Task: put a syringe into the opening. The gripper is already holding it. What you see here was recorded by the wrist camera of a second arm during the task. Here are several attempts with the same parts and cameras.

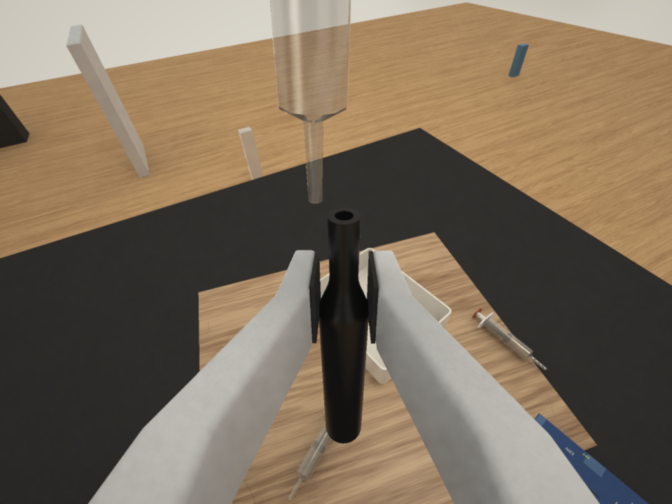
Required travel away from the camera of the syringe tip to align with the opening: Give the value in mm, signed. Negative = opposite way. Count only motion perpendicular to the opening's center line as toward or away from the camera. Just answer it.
-1
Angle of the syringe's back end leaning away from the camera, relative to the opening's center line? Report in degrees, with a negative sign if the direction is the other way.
+1.7
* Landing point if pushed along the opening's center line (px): [316, 213]
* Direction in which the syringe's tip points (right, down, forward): [-0.01, 0.82, 0.57]

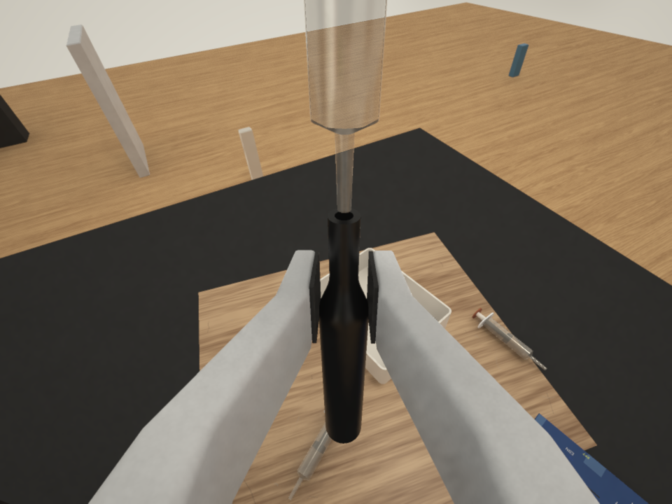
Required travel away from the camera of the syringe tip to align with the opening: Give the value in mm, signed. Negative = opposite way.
0
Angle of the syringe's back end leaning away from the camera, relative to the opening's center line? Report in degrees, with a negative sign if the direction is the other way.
+0.2
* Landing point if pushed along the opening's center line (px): [344, 215]
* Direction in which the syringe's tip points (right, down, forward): [0.01, 0.80, 0.59]

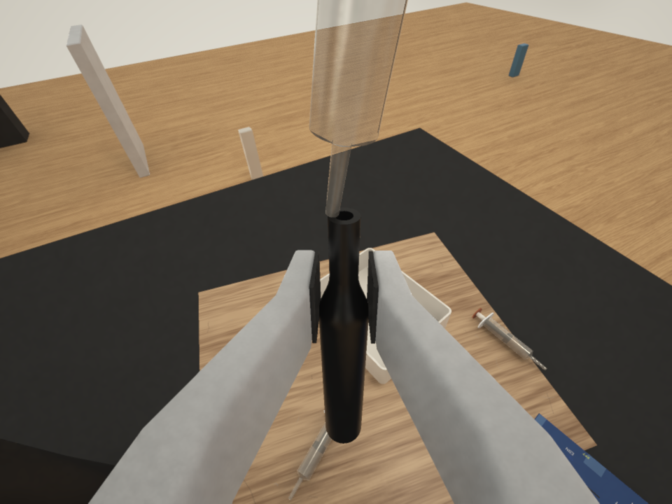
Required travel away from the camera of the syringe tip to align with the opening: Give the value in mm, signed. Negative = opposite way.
0
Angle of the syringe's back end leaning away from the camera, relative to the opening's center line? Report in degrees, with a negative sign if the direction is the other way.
-7.0
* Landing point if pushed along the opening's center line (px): [332, 214]
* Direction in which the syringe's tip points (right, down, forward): [-0.12, 0.72, 0.68]

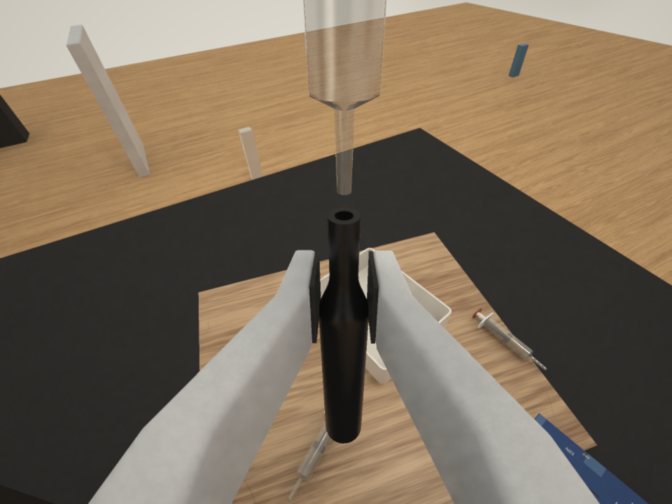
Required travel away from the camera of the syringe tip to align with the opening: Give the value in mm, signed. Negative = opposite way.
0
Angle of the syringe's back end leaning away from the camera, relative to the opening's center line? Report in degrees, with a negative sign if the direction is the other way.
0.0
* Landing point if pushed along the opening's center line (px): [344, 215]
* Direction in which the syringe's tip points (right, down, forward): [0.01, 0.80, 0.60]

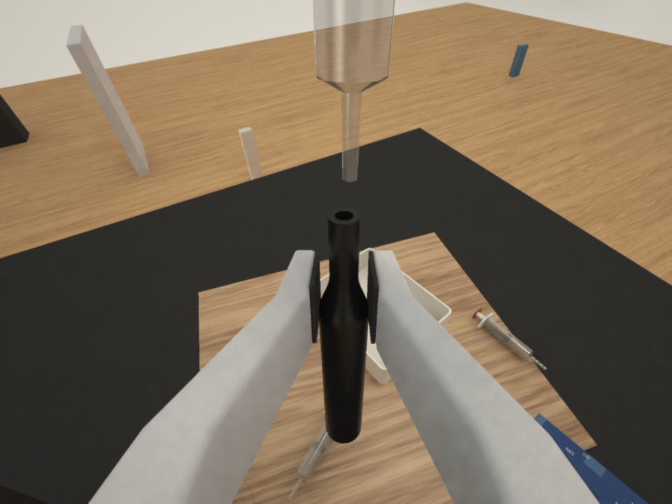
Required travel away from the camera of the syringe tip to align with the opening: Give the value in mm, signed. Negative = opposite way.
-1
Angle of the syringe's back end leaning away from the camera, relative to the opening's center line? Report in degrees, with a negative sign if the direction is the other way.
+0.6
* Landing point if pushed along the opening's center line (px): [349, 213]
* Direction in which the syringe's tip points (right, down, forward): [0.00, 0.81, 0.59]

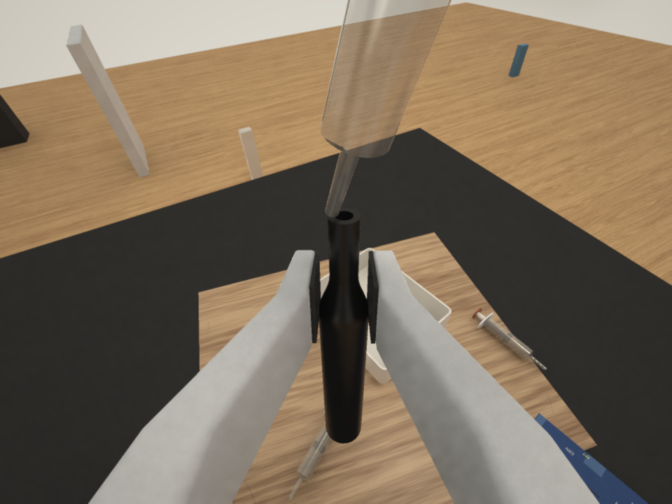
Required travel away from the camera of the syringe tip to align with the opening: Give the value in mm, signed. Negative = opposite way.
+1
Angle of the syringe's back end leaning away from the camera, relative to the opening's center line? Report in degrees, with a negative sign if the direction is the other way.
-14.0
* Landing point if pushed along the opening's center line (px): [331, 217]
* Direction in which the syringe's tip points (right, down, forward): [-0.23, 0.62, 0.75]

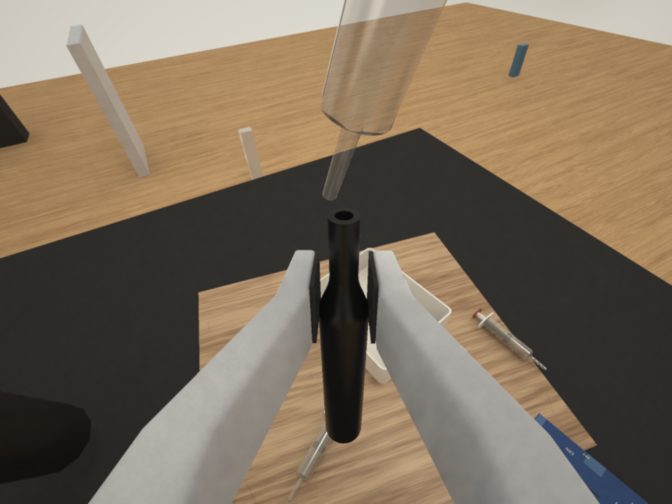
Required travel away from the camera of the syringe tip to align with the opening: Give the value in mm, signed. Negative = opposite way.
0
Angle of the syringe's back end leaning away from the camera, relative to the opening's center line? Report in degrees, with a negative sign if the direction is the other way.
-14.7
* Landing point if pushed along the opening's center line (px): [329, 216]
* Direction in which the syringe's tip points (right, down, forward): [-0.26, 0.61, 0.75]

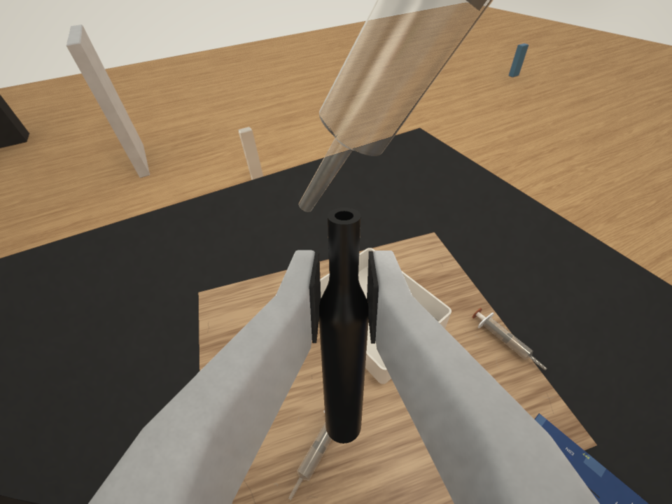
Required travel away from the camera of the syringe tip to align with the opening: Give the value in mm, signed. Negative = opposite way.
+3
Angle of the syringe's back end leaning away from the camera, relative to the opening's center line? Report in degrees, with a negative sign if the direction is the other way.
-12.0
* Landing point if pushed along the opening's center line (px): [306, 222]
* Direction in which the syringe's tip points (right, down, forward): [-0.48, 0.60, 0.64]
